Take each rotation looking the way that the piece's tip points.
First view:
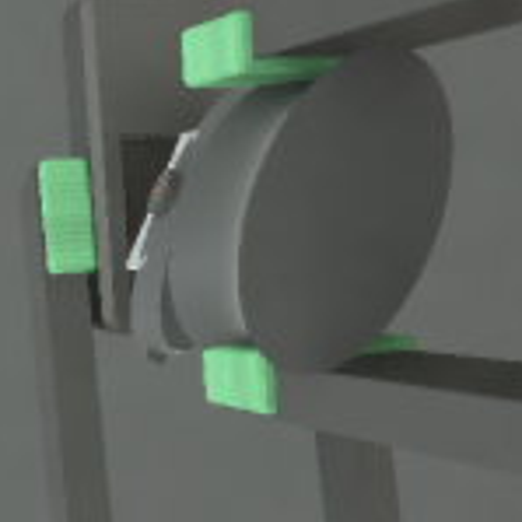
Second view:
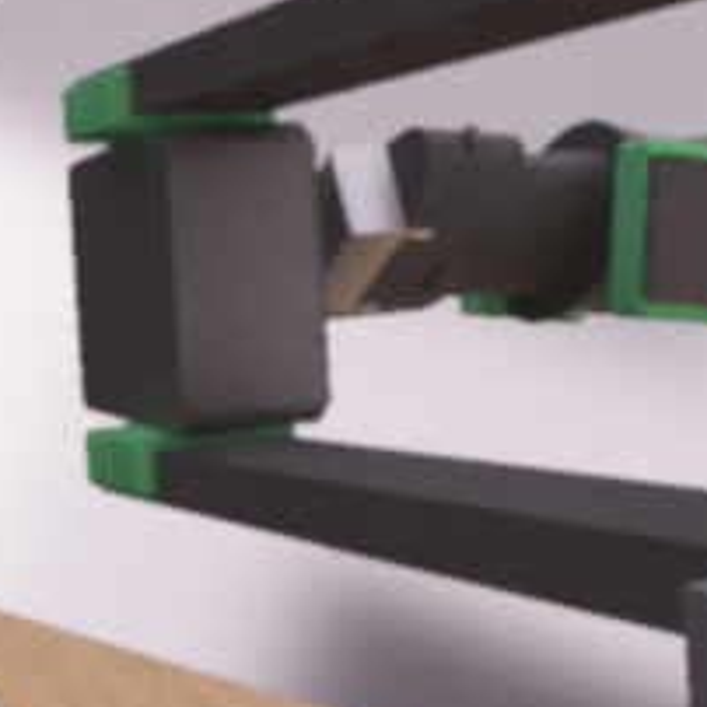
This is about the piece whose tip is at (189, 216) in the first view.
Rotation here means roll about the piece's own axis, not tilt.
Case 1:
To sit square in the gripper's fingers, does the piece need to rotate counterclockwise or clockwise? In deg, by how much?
counterclockwise, 27.6°

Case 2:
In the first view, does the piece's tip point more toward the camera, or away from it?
away
